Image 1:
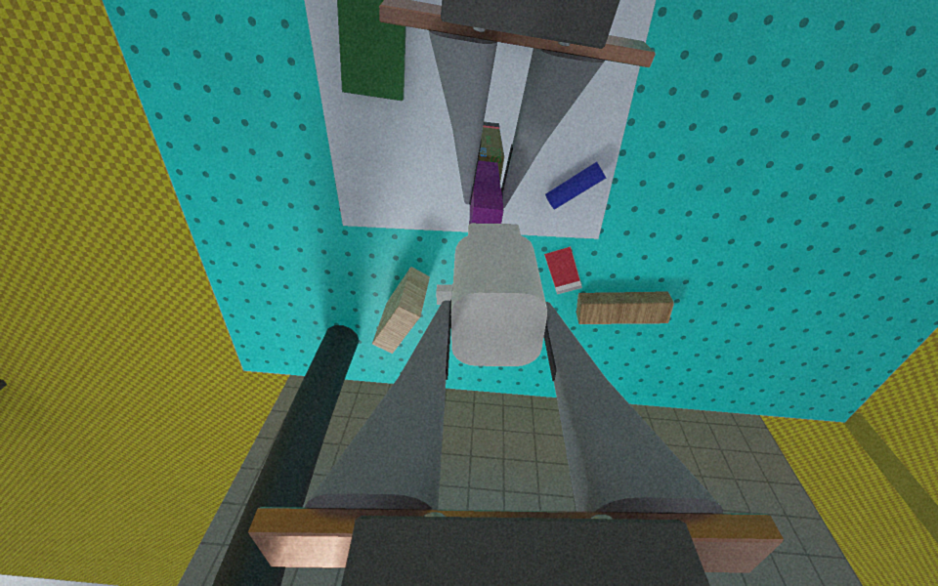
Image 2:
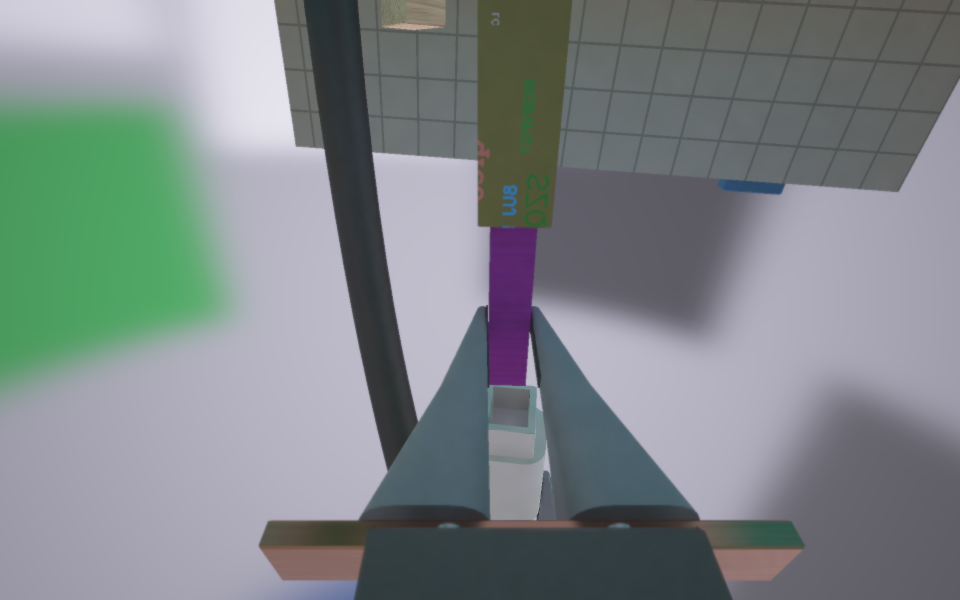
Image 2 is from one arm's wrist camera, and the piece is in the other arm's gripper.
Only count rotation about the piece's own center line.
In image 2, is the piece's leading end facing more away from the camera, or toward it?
Toward
